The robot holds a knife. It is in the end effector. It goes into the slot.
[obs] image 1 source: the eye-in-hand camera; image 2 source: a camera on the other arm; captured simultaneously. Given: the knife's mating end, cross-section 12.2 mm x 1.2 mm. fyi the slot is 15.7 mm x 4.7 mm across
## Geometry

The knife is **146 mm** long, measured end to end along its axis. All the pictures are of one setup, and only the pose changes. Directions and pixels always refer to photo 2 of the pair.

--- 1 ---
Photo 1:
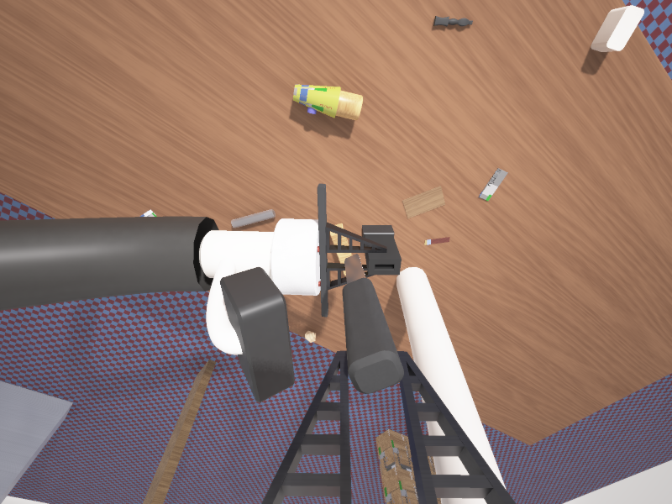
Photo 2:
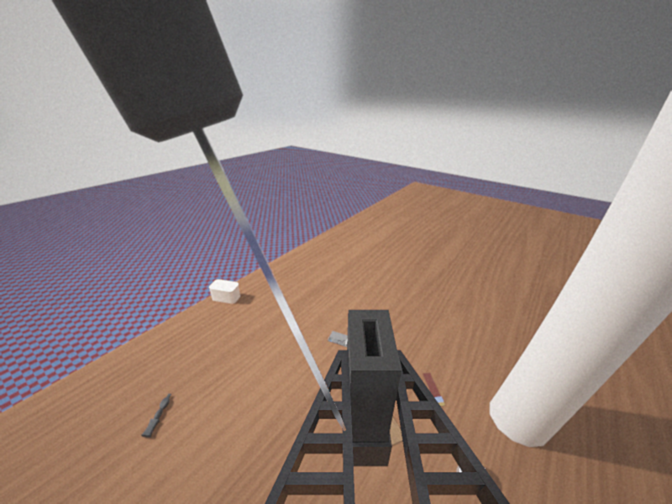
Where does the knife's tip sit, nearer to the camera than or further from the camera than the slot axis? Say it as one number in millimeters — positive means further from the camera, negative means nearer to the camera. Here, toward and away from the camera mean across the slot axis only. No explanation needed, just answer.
-29
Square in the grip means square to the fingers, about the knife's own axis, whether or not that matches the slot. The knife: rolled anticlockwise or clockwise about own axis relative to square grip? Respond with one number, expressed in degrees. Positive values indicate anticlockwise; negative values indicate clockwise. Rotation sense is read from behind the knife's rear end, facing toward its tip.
+24
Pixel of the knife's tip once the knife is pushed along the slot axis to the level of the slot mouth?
(337, 419)
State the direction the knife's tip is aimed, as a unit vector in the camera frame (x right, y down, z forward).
[0.27, 0.82, 0.51]

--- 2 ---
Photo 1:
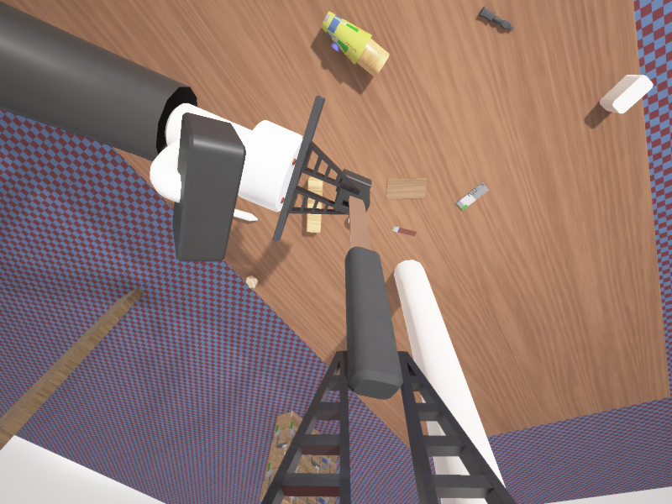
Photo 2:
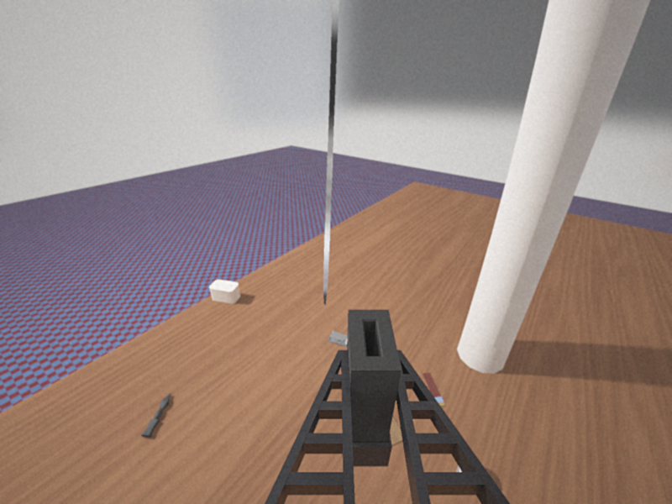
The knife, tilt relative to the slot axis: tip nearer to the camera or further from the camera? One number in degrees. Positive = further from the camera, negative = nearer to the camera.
-6
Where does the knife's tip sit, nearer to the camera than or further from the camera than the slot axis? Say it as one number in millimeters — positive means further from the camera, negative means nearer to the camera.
-3
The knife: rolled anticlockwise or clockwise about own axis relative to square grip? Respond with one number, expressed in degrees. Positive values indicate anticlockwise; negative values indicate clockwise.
-20
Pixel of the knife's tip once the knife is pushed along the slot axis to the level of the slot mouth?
(326, 340)
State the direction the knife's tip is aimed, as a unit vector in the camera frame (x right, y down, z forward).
[-0.05, 0.89, 0.45]

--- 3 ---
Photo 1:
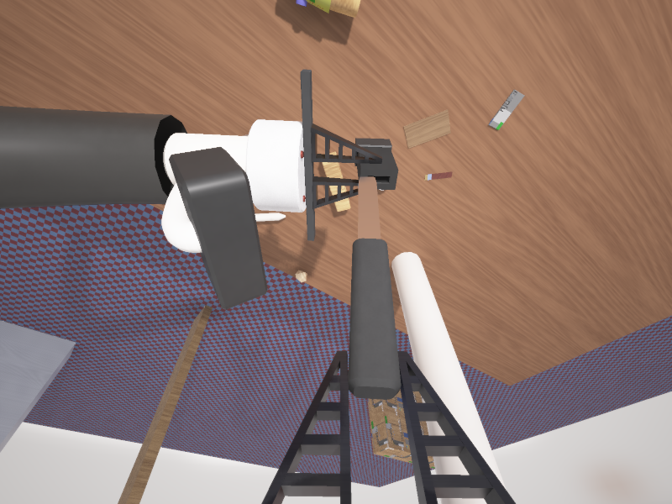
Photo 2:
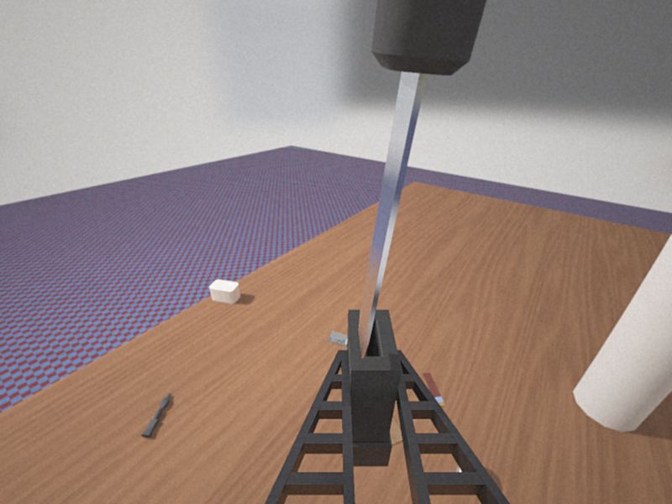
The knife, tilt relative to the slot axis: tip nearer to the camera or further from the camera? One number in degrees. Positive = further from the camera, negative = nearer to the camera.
+2
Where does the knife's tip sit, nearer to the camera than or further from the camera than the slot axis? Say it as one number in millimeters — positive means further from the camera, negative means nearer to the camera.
-10
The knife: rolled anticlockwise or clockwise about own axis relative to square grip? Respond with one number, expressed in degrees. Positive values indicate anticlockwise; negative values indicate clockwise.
0
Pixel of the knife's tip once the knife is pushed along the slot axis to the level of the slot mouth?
(359, 358)
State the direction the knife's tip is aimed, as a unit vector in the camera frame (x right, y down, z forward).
[-0.07, 0.81, 0.58]

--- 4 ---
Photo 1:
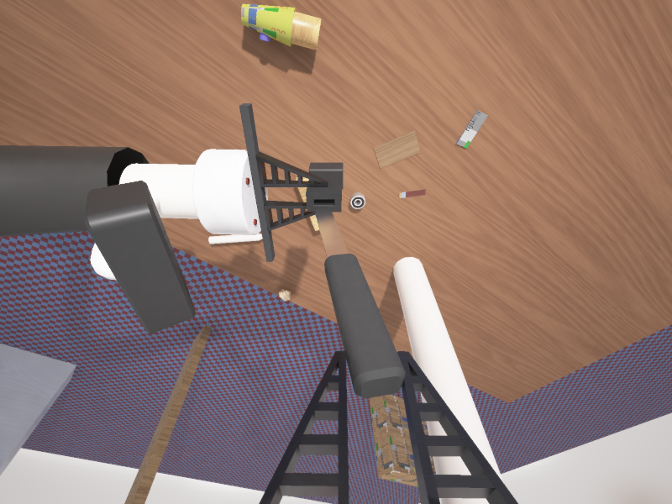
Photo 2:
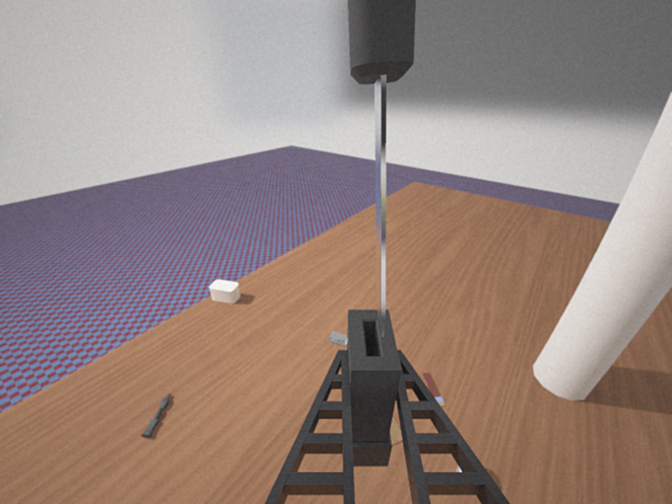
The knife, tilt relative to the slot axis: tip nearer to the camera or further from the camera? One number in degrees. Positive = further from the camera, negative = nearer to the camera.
-10
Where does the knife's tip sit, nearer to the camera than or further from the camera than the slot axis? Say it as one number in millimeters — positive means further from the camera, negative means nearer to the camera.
-1
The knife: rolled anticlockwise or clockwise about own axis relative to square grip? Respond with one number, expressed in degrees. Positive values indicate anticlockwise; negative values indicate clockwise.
0
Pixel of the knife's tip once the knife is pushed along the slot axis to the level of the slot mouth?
(379, 339)
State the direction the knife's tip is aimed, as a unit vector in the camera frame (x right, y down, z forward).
[0.06, 0.92, 0.38]
